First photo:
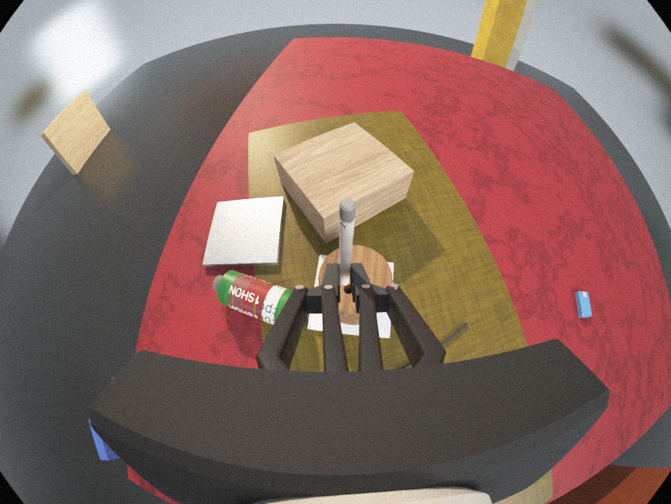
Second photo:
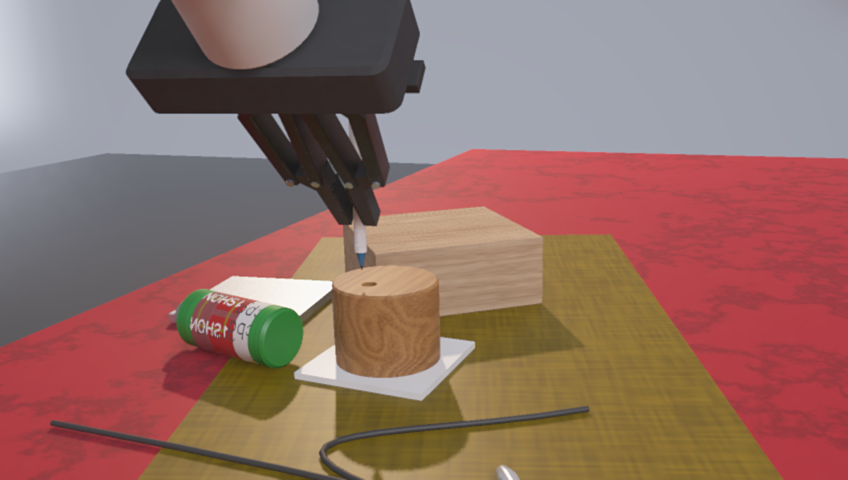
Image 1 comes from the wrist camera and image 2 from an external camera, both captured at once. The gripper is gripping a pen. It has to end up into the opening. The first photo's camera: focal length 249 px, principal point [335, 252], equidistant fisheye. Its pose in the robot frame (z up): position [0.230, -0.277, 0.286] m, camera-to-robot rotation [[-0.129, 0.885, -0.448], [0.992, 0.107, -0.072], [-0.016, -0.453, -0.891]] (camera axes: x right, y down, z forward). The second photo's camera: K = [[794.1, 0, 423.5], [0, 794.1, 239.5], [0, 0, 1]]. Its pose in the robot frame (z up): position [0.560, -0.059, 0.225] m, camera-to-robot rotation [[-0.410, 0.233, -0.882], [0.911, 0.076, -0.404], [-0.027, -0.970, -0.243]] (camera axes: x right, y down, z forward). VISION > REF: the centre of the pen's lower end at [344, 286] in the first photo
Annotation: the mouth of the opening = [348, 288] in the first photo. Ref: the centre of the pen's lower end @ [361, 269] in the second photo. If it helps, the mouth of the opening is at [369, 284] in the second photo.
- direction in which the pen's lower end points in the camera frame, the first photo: [0.02, 0.45, 0.89]
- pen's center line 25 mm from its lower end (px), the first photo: [344, 274]
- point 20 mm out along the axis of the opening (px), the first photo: [349, 280]

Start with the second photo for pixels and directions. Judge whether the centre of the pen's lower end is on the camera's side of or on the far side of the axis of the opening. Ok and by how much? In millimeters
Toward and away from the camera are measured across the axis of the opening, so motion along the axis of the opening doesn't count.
1 mm to the far side
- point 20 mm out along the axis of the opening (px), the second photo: [367, 251]
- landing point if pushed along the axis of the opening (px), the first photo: [343, 289]

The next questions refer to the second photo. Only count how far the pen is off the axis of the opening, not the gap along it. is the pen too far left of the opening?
yes

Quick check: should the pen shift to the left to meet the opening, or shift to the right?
It should shift to the right.
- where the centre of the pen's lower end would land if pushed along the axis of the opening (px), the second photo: [362, 284]
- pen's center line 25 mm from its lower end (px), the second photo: [359, 228]

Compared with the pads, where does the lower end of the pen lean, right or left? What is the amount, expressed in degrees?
0.0°

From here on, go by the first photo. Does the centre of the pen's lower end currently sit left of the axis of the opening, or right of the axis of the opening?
left

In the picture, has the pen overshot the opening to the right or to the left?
It has overshot to the left.
